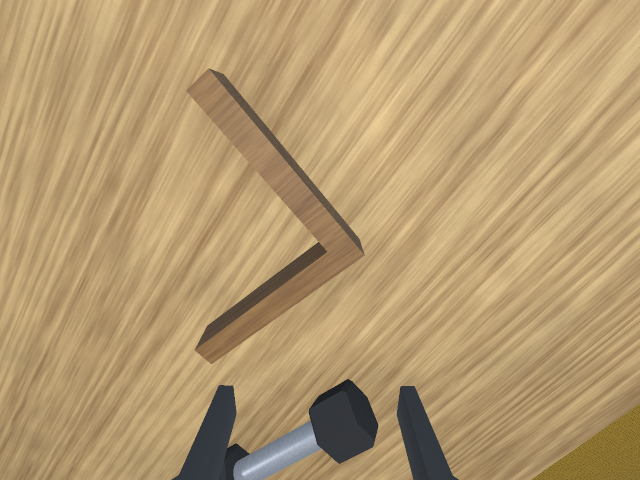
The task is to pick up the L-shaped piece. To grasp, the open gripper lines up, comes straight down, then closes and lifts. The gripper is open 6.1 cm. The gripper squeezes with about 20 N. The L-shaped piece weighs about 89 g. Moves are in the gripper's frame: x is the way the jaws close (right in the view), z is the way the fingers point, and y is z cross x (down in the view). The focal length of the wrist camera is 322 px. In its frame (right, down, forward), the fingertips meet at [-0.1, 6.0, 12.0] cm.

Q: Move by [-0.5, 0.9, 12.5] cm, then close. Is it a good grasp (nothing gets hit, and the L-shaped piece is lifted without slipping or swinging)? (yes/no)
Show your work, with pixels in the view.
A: Open fingertips: [269, 268] and [351, 268]
Their height above the table: 1.3 cm
Way in: clear.
The fingers overlap it by 1.7 cm from their tips.
Width at the pads: 4.4 cm
Once gripped, the pads press on it head-on.
Weight: about 89 g
Center of mass: [276, 240], 3.4 cm horizontally from the middle of where it's gripped
The pads can hold that.
Answer: yes

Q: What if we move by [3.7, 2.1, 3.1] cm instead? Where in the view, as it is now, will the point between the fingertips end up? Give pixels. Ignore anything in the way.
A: [392, 379]
